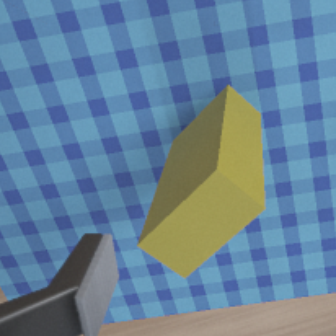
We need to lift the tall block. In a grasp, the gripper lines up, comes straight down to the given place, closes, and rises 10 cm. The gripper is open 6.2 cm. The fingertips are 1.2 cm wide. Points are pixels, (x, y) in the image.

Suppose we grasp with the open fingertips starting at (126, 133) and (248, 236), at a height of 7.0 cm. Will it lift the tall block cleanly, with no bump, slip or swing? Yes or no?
Yes
